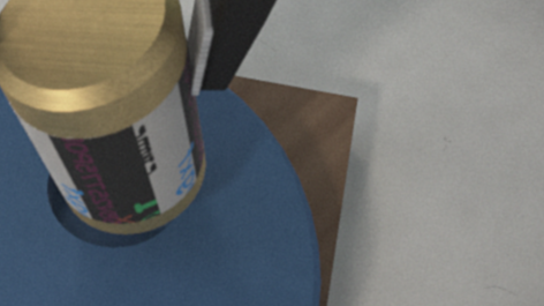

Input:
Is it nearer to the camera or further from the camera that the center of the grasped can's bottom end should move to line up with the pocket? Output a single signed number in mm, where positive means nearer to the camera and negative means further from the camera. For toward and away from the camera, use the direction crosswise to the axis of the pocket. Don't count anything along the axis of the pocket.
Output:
-3.7
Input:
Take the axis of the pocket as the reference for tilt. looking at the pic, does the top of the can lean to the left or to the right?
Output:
left
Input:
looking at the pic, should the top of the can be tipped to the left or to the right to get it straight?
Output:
right
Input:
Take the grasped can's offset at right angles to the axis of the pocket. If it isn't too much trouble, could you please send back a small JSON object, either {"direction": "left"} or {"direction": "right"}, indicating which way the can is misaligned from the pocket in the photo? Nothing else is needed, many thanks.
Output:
{"direction": "right"}
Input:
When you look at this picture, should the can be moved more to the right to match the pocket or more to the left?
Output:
left
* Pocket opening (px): (115, 184)
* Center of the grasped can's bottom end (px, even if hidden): (133, 173)
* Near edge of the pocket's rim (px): (117, 247)
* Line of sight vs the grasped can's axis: 33°
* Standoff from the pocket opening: 10.5 mm
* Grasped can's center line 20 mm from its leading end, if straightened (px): (132, 111)
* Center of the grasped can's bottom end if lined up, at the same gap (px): (114, 158)
